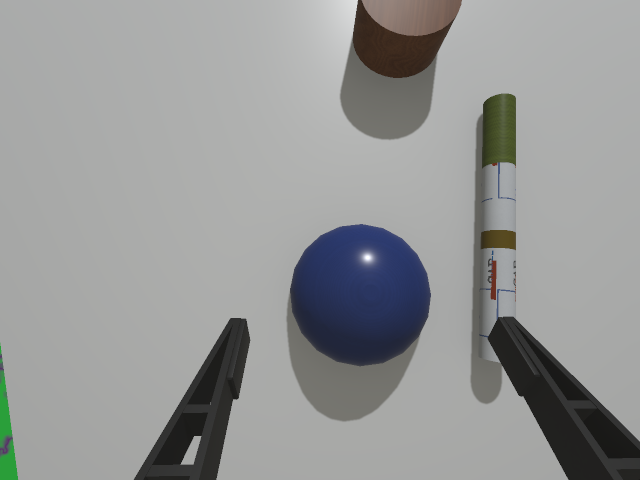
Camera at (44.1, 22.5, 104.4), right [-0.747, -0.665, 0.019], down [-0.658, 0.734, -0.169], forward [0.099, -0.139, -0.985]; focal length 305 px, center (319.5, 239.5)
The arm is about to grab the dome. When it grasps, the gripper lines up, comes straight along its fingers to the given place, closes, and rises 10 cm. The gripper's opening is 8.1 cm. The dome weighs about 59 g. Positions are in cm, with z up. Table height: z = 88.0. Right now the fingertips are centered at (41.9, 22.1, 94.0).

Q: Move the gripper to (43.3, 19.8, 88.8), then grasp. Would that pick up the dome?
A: Yes.

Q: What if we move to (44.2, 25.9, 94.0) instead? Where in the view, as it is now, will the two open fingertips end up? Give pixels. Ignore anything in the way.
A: (112, 371) and (365, 368)

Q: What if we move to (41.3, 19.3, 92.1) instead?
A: (316, 279) and (515, 278)
